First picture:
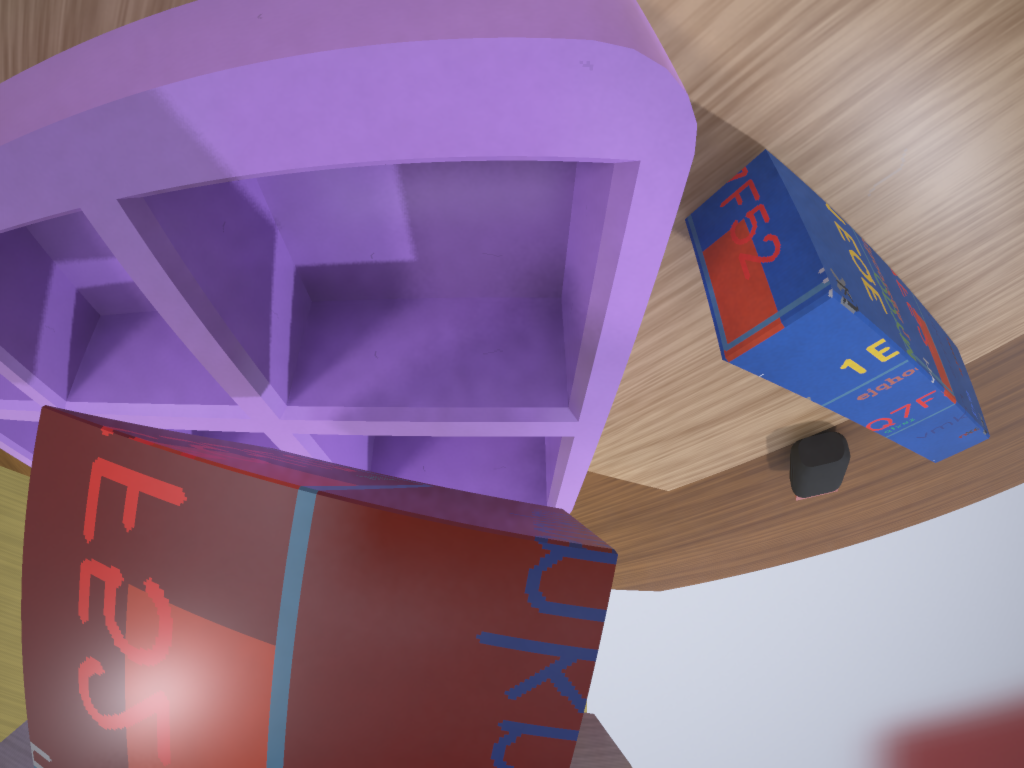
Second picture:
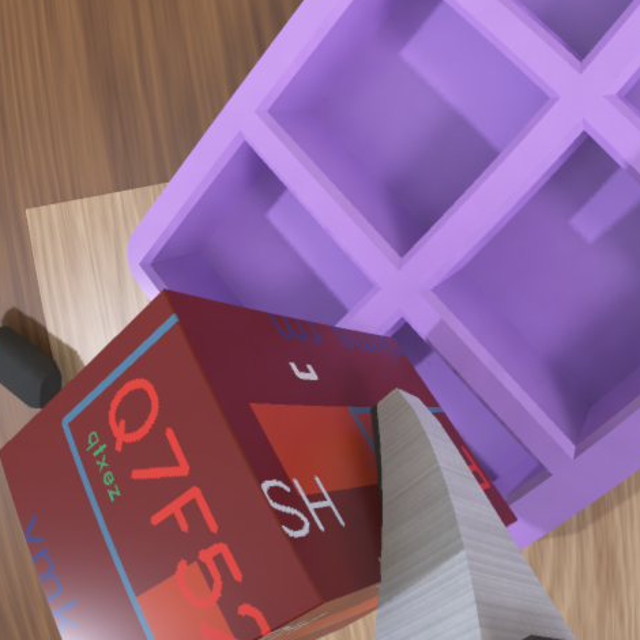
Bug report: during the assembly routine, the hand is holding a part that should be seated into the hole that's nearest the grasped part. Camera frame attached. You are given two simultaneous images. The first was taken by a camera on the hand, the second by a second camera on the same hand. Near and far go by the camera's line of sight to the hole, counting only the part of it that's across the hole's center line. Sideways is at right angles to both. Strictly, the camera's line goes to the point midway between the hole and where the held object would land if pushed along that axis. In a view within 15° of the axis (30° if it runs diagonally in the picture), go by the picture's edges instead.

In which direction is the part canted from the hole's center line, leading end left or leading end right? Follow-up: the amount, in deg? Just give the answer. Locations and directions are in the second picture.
right, 17 degrees
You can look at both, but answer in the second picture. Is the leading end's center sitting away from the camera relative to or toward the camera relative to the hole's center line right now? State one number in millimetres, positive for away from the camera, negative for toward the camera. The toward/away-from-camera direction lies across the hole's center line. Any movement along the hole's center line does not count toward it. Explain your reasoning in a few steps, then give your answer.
The second picture: leading end at (369, 488), hole at (399, 454)
The first picture: leading end at (360, 478), hole at (391, 332)
Let g be the gap along the axis, d the offset away from the second picture's camera, and s the offset to the right in the second picture
s ≈ 0.7 mm
In the second picture it looks 10.8 mm out along the axis: 0.56 g + 0.83 d = 10.8
In the first picture it looks 17.6 mm out along the axis: 0.83 g - 0.22 d - 0.51 s = 17.6
Solving: g = 21.3 mm, d = -1.3 mm
=> -1.3
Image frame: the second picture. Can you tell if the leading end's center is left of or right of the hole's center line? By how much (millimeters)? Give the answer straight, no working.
right, 0.7 mm
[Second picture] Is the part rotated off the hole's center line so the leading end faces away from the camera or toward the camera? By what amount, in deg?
away, 13 degrees
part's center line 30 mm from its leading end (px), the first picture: (325, 703)
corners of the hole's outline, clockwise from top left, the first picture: (135, 208), (617, 175), (568, 417), (285, 415)
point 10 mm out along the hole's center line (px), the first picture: (382, 396)
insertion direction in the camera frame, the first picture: [0.00, -0.87, 0.49]
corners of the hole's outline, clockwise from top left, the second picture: (276, 430), (399, 318), (541, 473), (397, 569)
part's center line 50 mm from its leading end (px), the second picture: (233, 508)
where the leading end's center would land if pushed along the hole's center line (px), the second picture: (404, 452)
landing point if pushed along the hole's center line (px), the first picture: (380, 330)
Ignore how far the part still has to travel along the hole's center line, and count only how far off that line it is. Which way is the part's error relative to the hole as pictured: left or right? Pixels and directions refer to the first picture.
Left
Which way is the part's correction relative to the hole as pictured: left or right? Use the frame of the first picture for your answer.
Right
